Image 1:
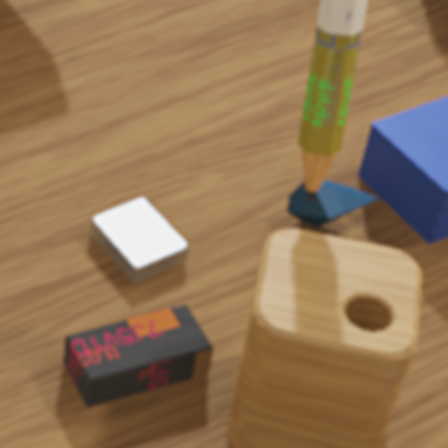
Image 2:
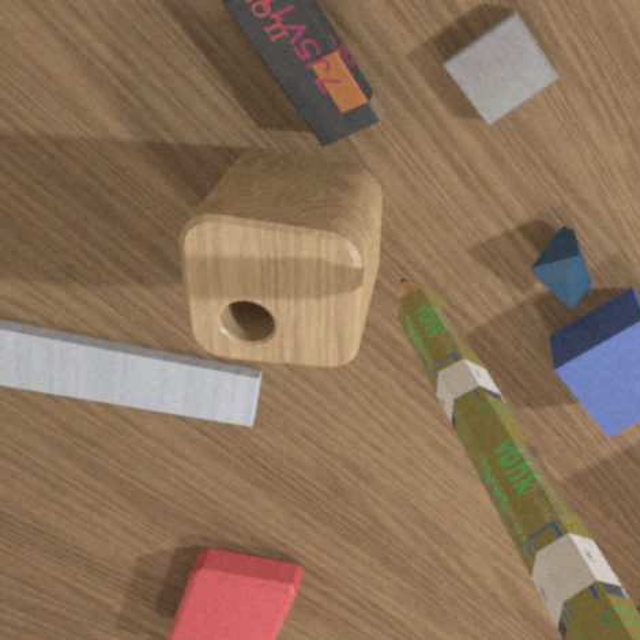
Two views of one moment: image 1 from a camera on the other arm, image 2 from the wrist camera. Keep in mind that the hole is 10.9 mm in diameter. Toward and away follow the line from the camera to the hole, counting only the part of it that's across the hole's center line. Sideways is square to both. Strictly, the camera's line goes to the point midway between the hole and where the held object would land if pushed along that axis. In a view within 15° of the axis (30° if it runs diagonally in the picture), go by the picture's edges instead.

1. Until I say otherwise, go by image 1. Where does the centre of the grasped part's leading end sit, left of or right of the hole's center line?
left
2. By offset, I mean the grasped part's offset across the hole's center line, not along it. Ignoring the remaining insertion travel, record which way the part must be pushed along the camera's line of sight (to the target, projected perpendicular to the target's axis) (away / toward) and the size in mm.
Toward, 31 mm
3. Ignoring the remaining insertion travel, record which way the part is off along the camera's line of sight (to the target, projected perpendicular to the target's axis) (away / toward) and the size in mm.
Away, 31 mm
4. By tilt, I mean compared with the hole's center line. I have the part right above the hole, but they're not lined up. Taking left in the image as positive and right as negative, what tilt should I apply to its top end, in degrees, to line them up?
-4°
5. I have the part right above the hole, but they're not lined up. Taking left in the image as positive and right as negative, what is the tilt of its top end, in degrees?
4°
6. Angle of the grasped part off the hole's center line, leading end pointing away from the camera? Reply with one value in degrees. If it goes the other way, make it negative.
-17
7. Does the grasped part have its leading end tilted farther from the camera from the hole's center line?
no
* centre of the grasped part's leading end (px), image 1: x=309, y=202
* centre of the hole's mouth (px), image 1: x=368, y=312
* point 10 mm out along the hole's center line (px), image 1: x=377, y=283
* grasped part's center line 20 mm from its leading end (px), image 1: x=322, y=129
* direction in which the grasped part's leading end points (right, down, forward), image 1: [-0.02, 0.91, 0.42]
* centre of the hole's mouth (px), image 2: x=247, y=323
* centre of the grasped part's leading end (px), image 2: x=402, y=280
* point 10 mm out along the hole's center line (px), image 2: x=236, y=344
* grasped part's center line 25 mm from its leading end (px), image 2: x=431, y=329
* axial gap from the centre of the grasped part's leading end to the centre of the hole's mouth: 0 mm
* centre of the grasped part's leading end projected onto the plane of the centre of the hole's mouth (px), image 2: x=402, y=279
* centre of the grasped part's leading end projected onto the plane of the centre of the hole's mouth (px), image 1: x=309, y=202
